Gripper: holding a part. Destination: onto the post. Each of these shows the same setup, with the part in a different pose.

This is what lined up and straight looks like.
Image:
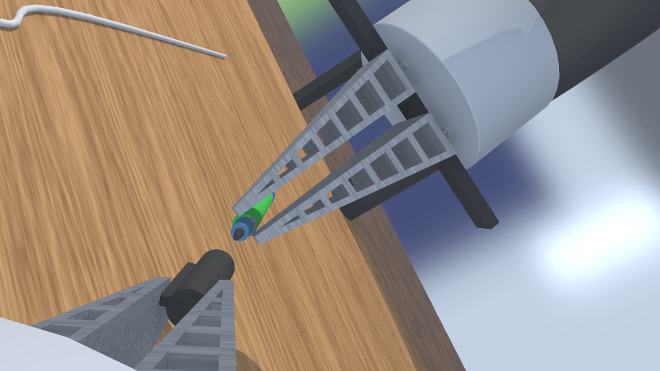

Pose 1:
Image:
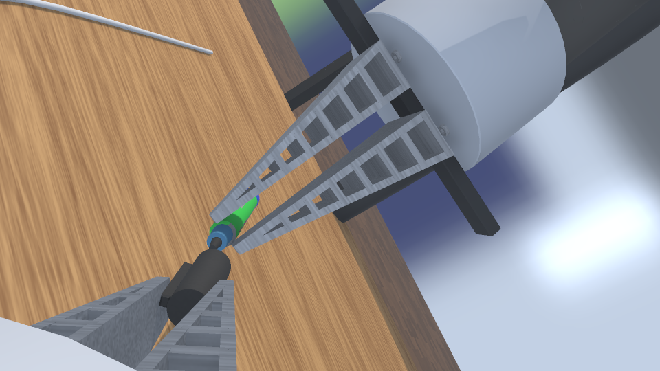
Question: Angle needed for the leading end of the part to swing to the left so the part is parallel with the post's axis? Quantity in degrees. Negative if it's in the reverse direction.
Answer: -2
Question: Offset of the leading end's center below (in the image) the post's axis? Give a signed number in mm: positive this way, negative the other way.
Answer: +1.7
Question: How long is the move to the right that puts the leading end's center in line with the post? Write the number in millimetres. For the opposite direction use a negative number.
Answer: -3.0
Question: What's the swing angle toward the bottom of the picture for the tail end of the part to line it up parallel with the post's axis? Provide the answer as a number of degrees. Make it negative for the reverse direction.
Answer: 0

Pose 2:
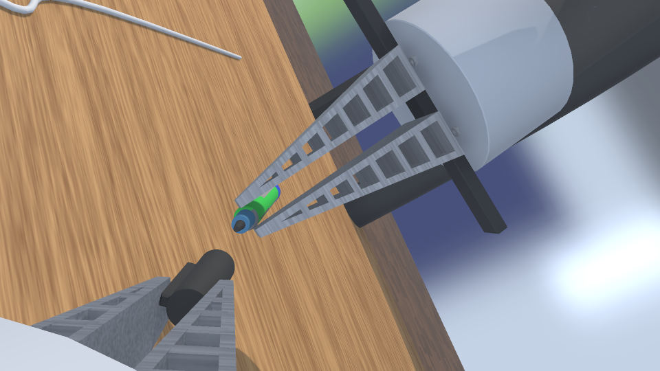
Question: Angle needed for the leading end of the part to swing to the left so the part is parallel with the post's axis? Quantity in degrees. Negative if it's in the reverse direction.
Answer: -2
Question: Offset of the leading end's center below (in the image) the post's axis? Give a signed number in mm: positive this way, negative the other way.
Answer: +4.7
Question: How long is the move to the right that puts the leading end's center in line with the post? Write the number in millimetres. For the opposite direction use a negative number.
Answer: -0.3
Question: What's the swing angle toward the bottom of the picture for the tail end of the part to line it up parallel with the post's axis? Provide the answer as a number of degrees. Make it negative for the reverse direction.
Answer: -1
